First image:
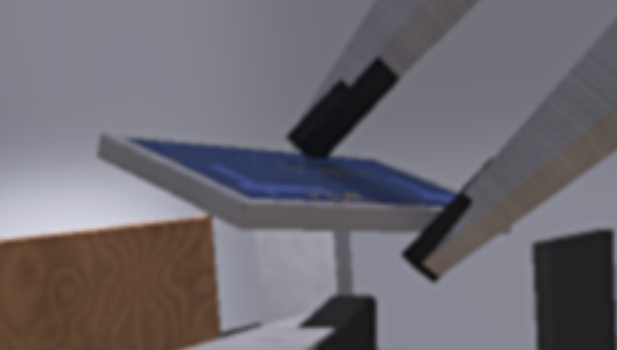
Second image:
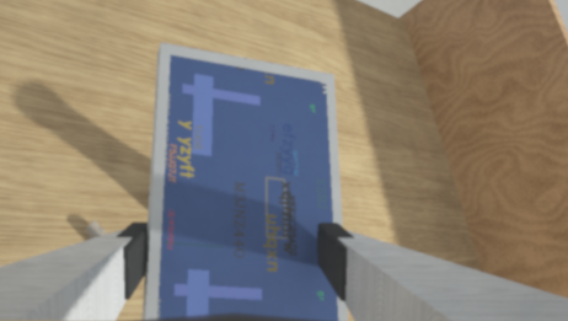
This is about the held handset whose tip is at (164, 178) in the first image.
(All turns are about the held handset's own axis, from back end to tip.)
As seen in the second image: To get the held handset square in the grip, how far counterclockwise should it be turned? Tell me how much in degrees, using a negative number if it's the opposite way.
18

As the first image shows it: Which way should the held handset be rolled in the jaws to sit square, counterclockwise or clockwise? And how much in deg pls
18 deg clockwise
